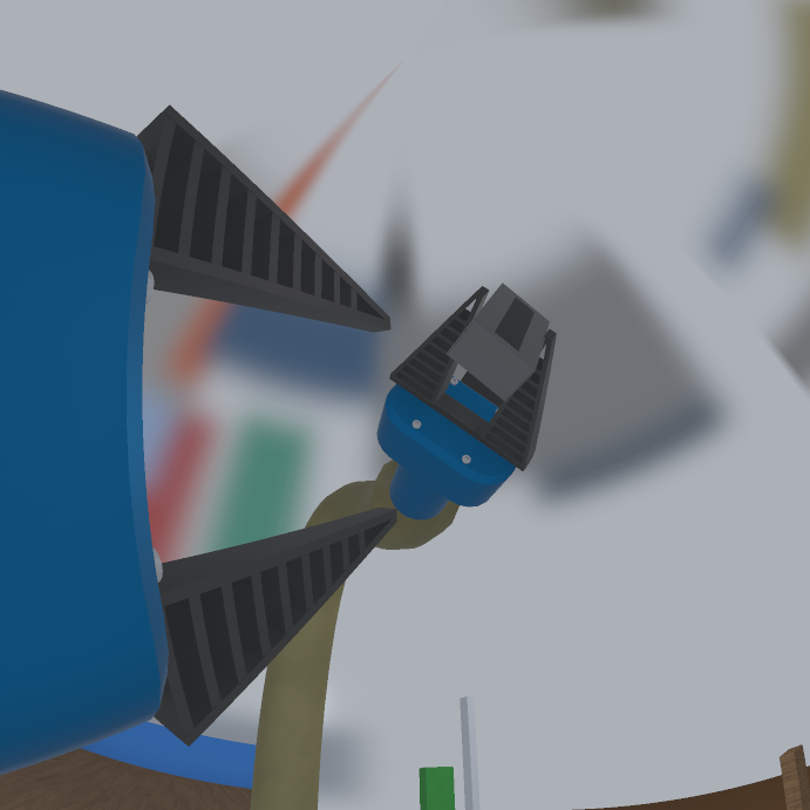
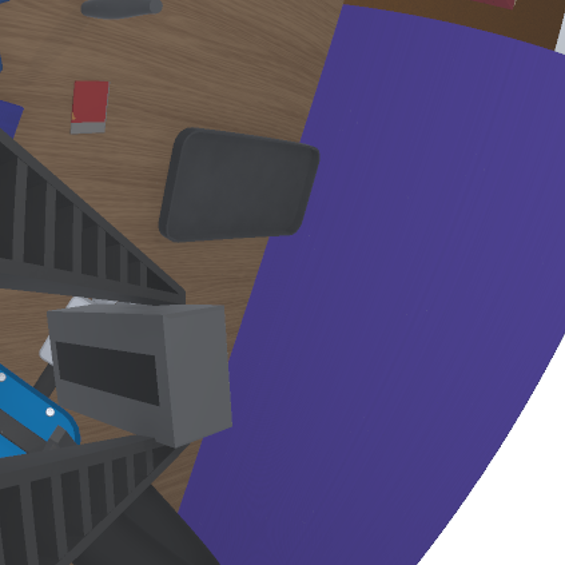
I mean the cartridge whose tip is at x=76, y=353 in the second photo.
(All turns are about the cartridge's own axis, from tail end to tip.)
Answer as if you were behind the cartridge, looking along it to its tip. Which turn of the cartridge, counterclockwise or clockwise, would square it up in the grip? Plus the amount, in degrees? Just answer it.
Clockwise, 10°
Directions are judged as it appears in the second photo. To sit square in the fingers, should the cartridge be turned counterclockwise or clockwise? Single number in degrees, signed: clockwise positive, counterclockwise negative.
10
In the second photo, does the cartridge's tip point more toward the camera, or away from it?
Away
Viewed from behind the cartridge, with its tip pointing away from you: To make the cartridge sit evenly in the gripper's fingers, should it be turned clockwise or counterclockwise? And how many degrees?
Clockwise, 10°
